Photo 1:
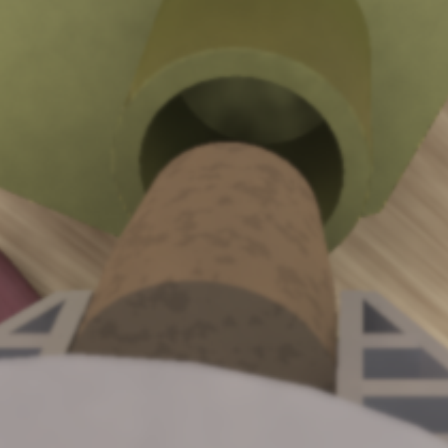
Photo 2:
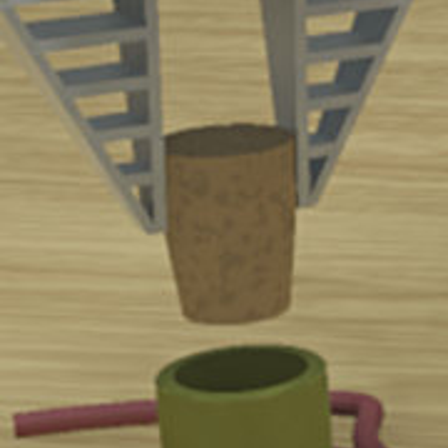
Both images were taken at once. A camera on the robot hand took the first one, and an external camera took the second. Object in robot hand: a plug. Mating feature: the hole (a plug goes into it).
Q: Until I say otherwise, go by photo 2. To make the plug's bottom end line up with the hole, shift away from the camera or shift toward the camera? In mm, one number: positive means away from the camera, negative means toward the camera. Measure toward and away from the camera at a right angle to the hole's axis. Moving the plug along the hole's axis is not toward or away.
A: 0
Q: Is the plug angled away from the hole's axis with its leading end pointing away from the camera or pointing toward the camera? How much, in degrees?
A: 0°
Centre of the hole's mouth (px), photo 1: (241, 171)
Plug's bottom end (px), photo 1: (233, 221)
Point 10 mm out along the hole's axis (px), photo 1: (235, 206)
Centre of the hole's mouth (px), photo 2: (241, 370)
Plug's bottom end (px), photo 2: (236, 309)
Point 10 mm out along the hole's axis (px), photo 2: (237, 327)
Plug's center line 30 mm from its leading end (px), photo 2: (226, 175)
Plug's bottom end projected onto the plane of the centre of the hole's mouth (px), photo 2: (241, 370)
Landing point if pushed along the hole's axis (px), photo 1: (241, 171)
